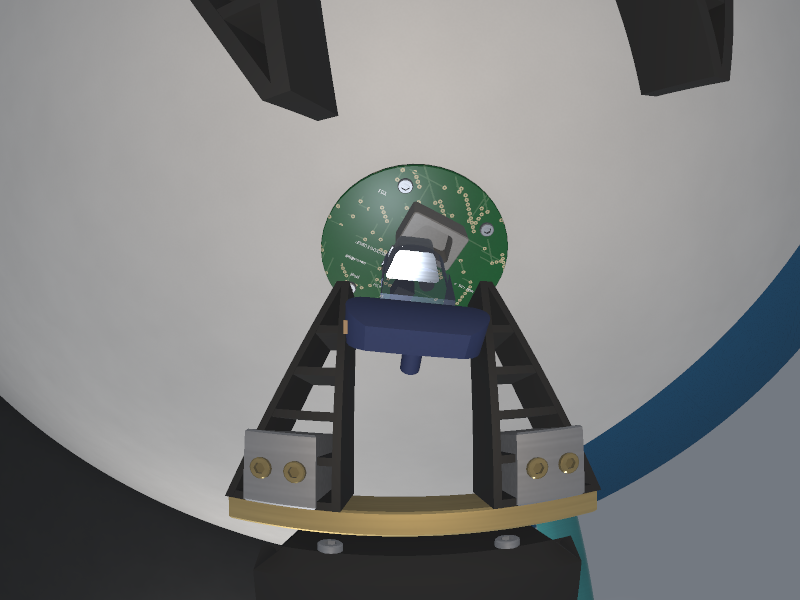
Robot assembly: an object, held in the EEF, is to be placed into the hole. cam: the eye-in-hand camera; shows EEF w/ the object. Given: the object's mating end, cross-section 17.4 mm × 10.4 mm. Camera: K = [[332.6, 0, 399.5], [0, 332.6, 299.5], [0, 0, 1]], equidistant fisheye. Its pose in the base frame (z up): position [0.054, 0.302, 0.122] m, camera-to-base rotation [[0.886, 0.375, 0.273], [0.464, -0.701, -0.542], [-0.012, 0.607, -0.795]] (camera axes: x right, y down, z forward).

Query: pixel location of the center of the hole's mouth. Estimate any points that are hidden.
(432, 242)
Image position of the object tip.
(413, 250)
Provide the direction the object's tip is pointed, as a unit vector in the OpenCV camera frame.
[0.02, -0.53, 0.85]
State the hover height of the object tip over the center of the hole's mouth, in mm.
6.0
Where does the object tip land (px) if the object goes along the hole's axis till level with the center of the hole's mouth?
(413, 242)
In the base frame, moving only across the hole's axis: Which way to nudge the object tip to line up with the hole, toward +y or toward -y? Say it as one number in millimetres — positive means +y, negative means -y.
+3.1
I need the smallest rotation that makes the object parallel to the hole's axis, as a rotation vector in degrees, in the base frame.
[4, 3, 0]
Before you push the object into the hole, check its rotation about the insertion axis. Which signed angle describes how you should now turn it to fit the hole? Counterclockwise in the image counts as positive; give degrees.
-21.9°
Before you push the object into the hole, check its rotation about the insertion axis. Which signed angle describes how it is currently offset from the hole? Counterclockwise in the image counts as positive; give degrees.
+21.9°
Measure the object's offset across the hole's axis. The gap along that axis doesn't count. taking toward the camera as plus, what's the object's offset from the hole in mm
+1.0 mm
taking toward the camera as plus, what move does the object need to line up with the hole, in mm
-1.0 mm
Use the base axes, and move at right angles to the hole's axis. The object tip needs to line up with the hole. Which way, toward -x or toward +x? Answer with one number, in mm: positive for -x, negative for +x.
-6.3
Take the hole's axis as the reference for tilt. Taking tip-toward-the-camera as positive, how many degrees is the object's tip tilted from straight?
-5.3 degrees
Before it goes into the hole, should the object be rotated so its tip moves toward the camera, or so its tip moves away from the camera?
It should be rotated so its tip moves toward the camera.
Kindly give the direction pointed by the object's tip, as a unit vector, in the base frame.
[0.05, -0.08, -1.00]
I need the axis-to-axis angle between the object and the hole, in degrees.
5.3
